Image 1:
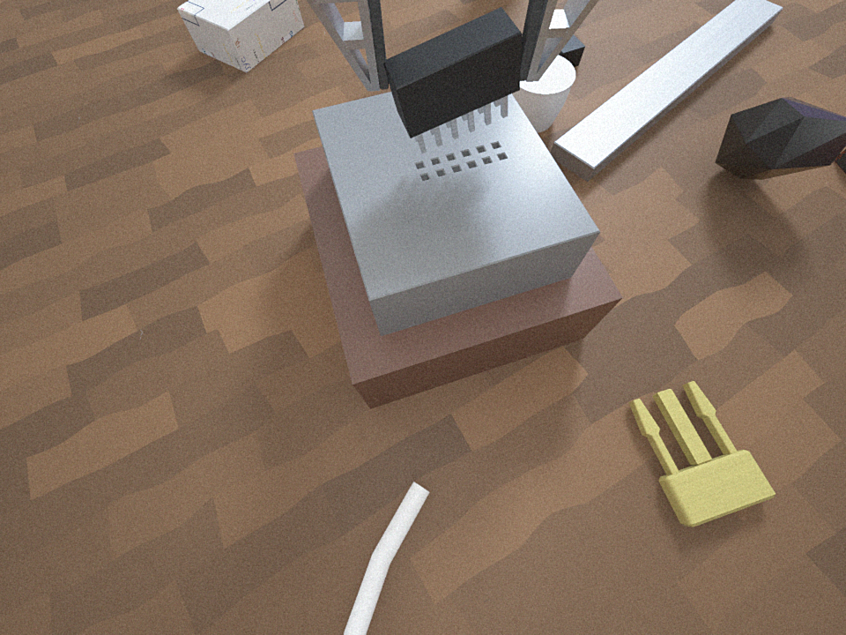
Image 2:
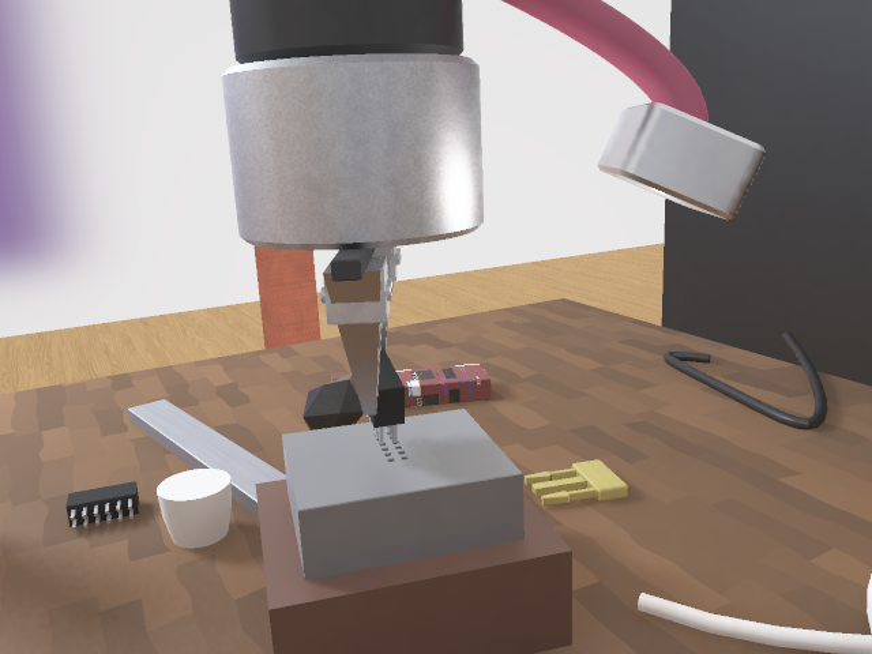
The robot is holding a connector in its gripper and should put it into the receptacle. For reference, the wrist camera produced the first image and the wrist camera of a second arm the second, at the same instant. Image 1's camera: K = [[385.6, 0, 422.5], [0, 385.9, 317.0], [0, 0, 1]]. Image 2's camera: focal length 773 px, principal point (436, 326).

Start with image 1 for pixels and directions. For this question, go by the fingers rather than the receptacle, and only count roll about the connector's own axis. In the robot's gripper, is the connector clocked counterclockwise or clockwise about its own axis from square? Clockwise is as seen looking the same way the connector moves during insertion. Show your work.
Across its bottom, its midline runs from (418, 146) to (503, 108)
Square in the fingers, that would run from (415, 136) to (506, 118)
So it's rolled about 17° counterclockwise
Final answer: Counterclockwise
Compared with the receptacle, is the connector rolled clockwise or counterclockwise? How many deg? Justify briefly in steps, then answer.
Across its bottom, its midline runs from (418, 146) to (503, 108)
Matched to the receptacle, that would run from (417, 145) to (503, 109)
So it's rolled about 1° counterclockwise
Final answer: Counterclockwise, 1°
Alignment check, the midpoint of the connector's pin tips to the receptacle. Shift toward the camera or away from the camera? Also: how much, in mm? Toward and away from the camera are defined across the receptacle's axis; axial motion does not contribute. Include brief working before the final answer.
Image 1: bottom at (460, 127), receptacle at (461, 160)
Image 2: bottom at (380, 424), receptacle at (390, 445)
Let g be the gap along the axis, d the offset away from image 1's camera, and s the offset to the right in image 1
s ≈ -1.0 mm
In image 1 it looks 8.9 mm out along the axis: 0.73 g + 0.68 d = 8.9
In image 2 it looks -3.5 mm across the axis (right is positive): -0.97 d + 0.23 s = -3.5
Solving: g = 9.1 mm, d = 3.4 mm
Final answer: Toward, 3.4 mm
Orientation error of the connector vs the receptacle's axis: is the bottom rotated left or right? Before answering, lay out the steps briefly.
Bottom at (460, 127)
20 mm back along its center line: (451, 62)
If it were straight, that would be at (465, 57)
The difference has a component of 13.4 px left
At about 4.06 px/mm, that's 13.4 / 4.06 = 3.3 mm
Its rear end leans asin(3.3 / 20) = 9° that way, so its bottom points right
Final answer: Right
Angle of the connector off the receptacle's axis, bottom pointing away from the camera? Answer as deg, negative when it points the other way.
5
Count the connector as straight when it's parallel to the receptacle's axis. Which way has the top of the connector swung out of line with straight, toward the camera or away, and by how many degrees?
Toward the camera, 5°
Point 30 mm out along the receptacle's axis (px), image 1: (469, 62)
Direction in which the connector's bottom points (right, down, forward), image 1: [0.19, 0.35, 0.92]
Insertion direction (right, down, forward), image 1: [0.02, 0.42, 0.91]
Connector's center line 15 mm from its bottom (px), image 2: (379, 389)
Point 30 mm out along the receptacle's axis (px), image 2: (386, 370)
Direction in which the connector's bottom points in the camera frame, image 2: [-0.01, 0.91, 0.42]
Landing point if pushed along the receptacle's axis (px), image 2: (381, 446)
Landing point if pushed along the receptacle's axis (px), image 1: (458, 152)
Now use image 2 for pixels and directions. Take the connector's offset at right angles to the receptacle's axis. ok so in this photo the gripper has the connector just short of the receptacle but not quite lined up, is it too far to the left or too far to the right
too far to the left
